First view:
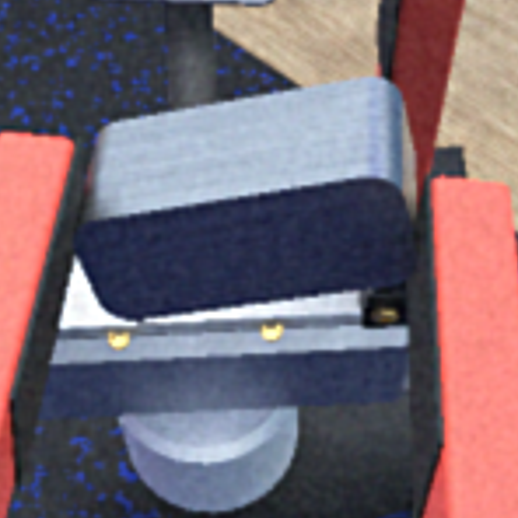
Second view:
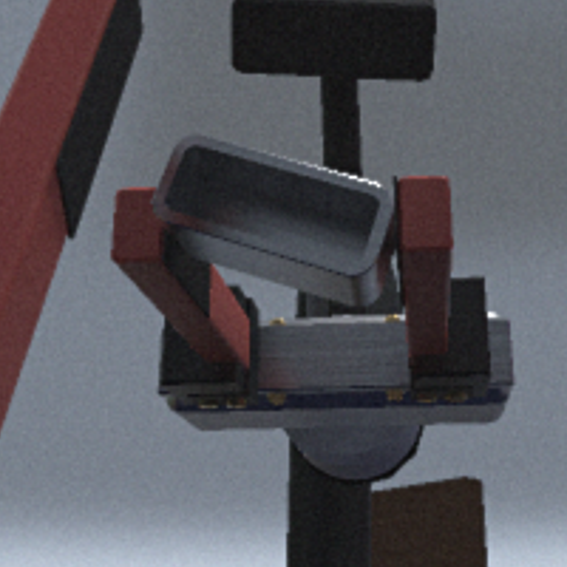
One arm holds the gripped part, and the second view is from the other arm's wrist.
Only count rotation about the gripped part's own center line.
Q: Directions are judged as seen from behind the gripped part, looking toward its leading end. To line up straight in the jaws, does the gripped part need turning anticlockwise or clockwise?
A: Clockwise

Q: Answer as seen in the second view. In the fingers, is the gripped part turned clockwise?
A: Yes
